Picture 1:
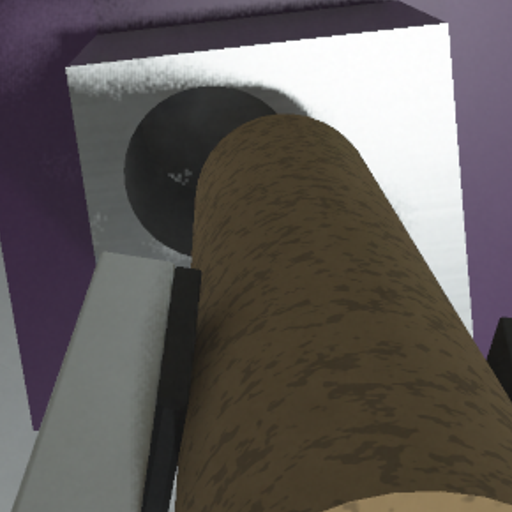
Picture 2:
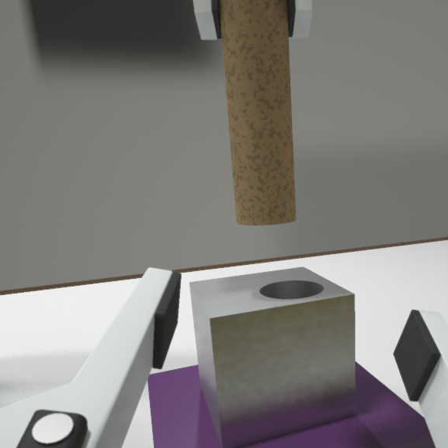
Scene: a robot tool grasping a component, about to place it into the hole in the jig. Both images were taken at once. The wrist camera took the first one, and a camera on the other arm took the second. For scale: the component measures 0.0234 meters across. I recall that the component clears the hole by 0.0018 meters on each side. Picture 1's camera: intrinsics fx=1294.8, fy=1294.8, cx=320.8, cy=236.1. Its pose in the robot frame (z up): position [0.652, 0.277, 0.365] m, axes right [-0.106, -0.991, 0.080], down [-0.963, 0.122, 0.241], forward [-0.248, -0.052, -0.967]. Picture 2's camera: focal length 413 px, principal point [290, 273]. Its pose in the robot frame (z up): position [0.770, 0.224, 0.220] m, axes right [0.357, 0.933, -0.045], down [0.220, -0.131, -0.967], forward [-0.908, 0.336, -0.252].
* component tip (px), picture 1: [285, 202]
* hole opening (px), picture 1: [213, 174]
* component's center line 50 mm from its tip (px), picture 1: [313, 317]
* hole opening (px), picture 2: [291, 289]
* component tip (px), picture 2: [266, 221]
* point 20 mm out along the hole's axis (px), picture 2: [289, 242]
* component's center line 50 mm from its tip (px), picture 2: [258, 83]
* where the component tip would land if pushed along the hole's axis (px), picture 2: [270, 293]
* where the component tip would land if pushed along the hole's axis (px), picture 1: [274, 160]
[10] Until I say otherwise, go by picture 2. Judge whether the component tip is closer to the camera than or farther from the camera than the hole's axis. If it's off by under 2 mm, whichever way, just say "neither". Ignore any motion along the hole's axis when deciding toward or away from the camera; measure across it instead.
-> closer
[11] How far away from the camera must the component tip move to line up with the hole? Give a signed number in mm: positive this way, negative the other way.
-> +3.9
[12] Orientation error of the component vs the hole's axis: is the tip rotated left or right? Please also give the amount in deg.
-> 0°
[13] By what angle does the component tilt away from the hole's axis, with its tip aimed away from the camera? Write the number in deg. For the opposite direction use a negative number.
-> 0
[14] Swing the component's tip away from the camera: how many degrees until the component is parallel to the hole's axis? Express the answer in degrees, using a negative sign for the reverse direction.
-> 0
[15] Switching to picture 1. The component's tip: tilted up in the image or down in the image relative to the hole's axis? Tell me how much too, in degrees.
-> 0°
